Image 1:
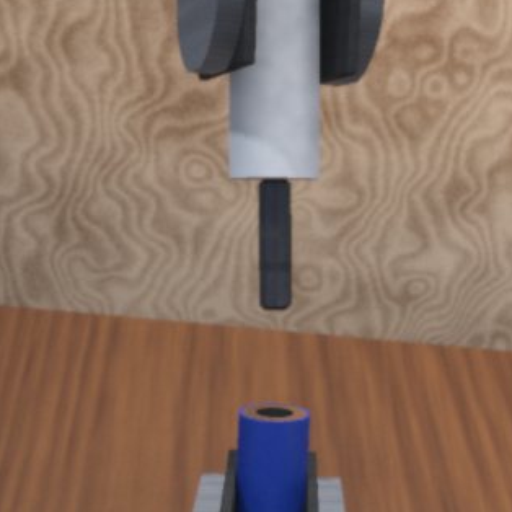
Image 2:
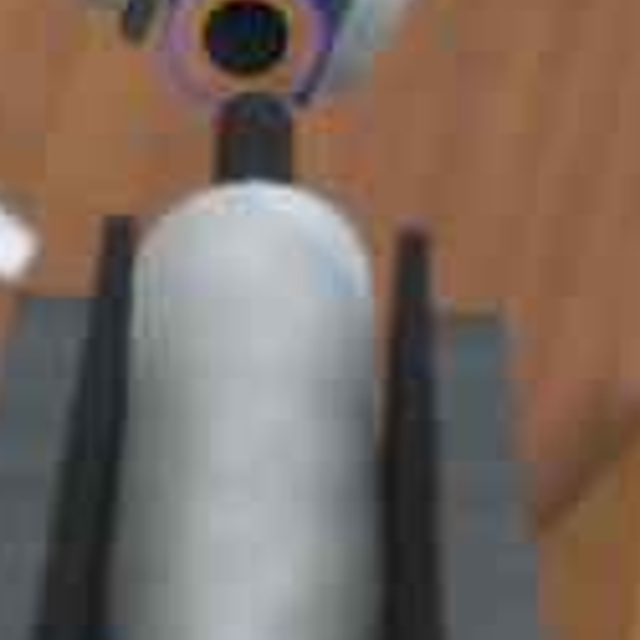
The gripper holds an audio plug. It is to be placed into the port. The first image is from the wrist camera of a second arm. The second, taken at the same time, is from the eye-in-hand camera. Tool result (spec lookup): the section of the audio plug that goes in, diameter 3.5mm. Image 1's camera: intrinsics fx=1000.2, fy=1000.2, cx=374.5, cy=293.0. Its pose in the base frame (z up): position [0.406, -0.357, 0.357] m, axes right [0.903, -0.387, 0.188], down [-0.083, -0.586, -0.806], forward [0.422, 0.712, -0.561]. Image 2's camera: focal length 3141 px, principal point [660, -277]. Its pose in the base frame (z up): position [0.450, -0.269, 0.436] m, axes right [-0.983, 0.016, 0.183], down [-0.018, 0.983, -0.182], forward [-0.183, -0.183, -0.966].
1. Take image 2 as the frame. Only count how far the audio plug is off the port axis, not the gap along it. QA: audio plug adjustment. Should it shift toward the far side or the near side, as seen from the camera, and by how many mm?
Far side, 1 mm
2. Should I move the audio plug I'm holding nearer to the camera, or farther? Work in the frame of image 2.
I should move it farther.
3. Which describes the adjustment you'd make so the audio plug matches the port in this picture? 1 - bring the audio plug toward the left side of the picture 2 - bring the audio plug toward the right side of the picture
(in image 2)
1
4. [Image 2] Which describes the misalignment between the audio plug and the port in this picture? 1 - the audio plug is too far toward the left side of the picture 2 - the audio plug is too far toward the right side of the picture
2
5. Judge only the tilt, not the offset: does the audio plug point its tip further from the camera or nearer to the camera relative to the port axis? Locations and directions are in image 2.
nearer
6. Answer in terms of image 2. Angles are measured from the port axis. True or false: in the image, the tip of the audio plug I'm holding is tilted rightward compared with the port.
False
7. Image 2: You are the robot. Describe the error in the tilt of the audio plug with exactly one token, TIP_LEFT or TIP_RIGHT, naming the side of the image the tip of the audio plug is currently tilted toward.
TIP_LEFT
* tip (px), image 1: [275, 309]
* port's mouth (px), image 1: [274, 412]
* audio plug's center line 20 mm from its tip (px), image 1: [274, 122]
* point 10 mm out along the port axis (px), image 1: [279, 323]
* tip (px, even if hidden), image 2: [254, 120]
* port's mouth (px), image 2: [245, 36]
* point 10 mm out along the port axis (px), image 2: [237, 120]
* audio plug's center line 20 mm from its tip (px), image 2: [250, 366]
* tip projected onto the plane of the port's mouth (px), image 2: [262, 22]
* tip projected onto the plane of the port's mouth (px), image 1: [270, 415]
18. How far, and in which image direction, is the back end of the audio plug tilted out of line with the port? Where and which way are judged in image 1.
3.1° to the left
